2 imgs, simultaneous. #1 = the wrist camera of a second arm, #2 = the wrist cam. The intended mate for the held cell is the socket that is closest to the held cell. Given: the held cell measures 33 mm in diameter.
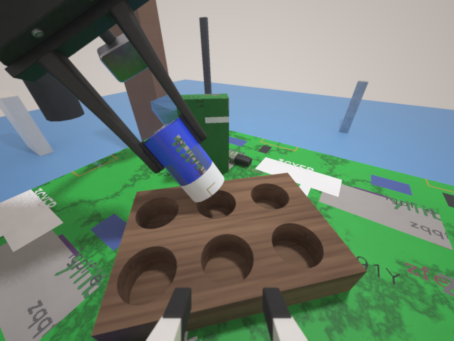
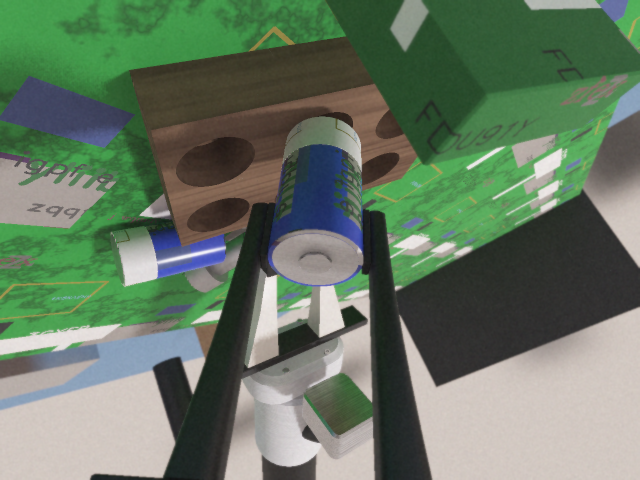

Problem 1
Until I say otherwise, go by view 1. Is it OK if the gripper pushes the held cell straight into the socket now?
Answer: No. Swing the held cell's back end 31° right and 14° towards the camera, pivoting on its leading end. Shift the held cell 5.8 mm right and 7.7 mm towards the camera. Then guide it straight in.
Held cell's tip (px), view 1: (208, 188)
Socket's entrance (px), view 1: (216, 203)
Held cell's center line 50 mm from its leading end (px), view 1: (171, 141)
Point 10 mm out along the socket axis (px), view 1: (215, 194)
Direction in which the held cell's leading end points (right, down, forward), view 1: [0.54, 0.76, 0.36]
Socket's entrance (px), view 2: (319, 138)
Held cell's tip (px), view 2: (323, 148)
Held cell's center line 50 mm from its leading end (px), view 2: (317, 236)
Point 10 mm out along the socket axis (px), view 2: (328, 155)
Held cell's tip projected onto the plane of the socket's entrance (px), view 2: (313, 129)
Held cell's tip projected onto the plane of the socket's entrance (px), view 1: (209, 197)
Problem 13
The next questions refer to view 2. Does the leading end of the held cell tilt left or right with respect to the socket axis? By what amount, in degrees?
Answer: Right, 19°
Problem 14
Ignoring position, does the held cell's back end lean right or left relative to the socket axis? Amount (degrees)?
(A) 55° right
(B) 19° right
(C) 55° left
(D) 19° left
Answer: D
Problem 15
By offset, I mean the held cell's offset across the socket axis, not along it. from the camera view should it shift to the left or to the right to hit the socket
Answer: to the right
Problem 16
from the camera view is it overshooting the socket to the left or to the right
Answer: to the left
